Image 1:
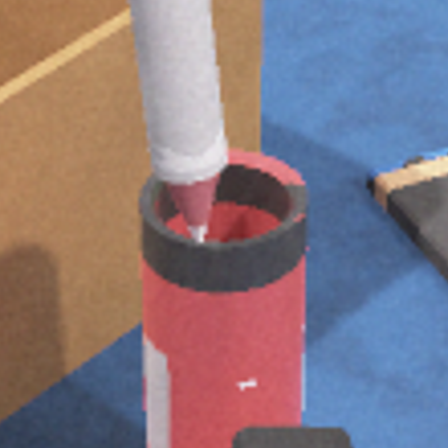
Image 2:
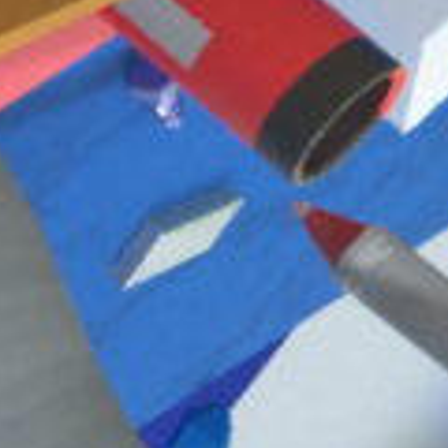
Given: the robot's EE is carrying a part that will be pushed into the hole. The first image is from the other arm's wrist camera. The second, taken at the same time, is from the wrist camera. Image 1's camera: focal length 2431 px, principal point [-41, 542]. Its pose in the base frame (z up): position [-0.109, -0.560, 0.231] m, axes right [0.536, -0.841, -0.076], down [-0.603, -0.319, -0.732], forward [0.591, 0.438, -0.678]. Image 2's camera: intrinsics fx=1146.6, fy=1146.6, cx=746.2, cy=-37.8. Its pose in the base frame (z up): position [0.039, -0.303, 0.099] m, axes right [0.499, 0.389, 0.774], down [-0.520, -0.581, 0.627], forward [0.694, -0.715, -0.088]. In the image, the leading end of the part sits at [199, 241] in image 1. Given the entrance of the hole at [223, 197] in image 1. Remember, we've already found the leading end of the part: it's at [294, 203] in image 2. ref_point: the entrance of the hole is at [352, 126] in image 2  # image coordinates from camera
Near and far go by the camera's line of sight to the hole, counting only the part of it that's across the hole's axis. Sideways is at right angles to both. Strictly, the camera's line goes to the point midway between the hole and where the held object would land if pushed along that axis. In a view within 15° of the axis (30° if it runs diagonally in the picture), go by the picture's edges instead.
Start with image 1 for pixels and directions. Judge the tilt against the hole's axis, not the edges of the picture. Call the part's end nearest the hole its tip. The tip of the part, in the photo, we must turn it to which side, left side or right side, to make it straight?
left
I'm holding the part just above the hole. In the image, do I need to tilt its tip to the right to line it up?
No
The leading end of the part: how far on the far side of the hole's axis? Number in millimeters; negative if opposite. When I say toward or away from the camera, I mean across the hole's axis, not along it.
-11.5
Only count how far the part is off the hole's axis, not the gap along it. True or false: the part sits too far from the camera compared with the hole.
False
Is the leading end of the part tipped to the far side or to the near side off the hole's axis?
near side
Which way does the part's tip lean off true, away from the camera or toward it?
Toward
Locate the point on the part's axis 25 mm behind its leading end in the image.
[175, 49]
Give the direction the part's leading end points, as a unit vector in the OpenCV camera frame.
[0.17, 0.77, 0.62]
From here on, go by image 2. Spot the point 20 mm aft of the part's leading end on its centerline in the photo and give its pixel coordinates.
[414, 297]
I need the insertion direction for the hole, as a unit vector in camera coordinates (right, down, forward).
[-0.77, -0.63, 0.09]
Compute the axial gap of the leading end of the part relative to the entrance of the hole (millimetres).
2.0 mm
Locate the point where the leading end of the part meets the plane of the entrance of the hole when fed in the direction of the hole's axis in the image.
[282, 192]
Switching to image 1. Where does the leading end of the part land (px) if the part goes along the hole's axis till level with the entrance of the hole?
[199, 255]
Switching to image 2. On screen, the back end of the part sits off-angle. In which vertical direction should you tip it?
Down
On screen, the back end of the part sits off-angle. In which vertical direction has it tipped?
Up
